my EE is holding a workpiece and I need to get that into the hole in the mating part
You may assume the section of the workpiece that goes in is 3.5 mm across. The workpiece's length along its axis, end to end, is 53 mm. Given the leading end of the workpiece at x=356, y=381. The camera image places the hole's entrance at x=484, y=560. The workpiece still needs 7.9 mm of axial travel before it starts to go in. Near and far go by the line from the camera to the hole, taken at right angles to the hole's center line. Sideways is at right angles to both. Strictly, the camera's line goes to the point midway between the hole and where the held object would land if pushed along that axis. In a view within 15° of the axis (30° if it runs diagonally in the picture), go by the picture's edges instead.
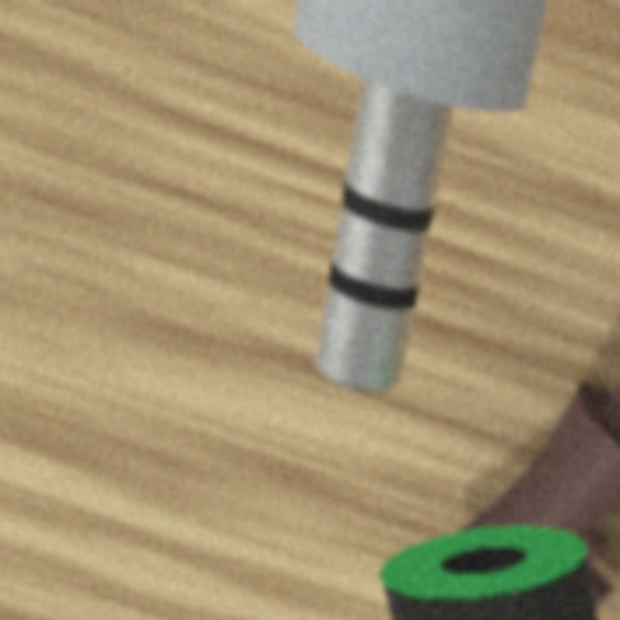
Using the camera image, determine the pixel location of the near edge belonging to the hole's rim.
x=488, y=574
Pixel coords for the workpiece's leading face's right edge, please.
x=386, y=387
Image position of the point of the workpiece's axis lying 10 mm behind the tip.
x=396, y=161
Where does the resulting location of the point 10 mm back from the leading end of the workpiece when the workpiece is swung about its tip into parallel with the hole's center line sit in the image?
x=298, y=142
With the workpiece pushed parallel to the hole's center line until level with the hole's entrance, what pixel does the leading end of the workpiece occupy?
x=398, y=552
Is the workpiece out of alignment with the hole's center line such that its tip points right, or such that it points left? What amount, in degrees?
left, 21 degrees
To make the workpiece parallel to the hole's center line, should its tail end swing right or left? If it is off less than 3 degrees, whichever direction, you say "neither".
left
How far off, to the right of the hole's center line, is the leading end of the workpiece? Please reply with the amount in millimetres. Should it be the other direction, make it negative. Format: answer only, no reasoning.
-4
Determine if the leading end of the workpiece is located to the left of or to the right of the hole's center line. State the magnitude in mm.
left, 4 mm
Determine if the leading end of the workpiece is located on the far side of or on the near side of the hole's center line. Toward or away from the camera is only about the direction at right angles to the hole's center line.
far side
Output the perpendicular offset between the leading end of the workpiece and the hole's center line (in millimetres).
5 mm
